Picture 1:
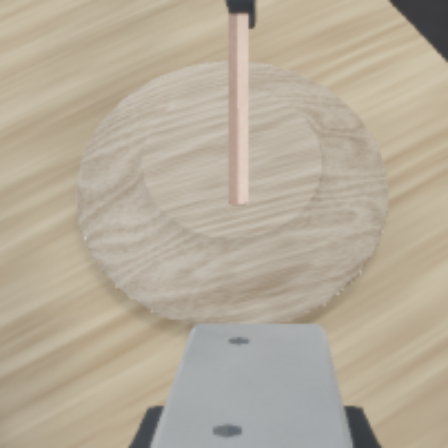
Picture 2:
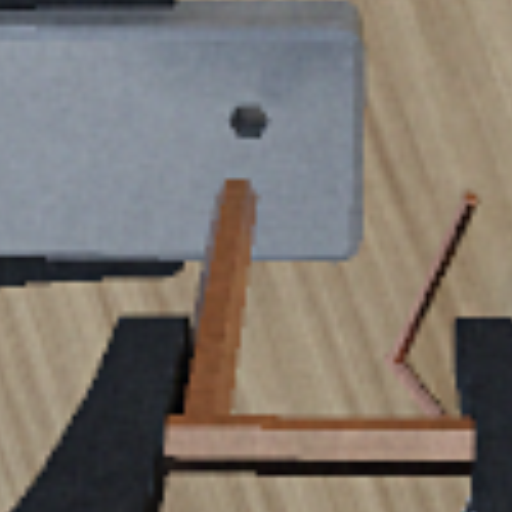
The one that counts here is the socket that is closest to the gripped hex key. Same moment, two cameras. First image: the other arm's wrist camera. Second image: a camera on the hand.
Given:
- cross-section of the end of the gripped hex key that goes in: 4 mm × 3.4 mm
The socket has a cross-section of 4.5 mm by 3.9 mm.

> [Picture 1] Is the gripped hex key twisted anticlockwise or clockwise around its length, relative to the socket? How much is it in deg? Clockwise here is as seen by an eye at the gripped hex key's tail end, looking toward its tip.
Hard to tell from this view: probably between 16 degrees clockwise and 17 degrees anticlockwise. A closer look or another angle would help.

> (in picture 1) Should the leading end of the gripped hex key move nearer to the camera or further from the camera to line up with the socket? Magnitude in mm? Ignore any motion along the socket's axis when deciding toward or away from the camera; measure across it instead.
0 mm
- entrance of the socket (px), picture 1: (239, 340)
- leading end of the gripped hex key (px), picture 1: (238, 203)
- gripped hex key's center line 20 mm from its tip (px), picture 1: (238, 89)
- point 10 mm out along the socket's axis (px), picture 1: (238, 287)
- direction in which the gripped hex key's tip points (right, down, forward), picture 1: [0.00, 0.98, 0.20]
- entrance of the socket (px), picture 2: (248, 121)
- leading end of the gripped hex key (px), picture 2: (237, 195)
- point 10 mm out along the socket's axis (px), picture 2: (244, 148)
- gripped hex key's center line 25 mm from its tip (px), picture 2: (221, 294)
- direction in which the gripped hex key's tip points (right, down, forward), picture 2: [0.07, -0.21, 0.97]
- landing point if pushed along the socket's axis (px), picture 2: (248, 121)
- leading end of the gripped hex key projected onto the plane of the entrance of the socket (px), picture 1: (239, 340)
